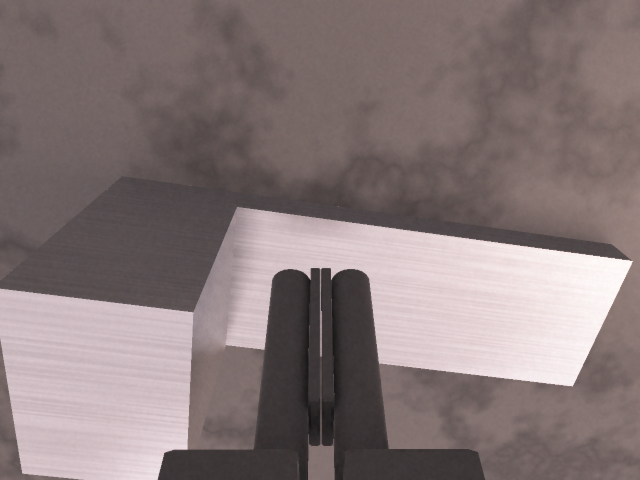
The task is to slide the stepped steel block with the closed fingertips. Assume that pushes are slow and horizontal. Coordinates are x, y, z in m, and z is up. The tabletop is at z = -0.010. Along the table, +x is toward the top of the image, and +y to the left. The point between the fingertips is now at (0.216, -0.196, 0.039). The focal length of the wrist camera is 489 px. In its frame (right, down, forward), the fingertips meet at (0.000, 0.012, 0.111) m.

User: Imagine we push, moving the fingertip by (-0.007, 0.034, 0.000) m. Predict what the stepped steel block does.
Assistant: It slides, and turns counterclockwise by about 10° (seen from above).
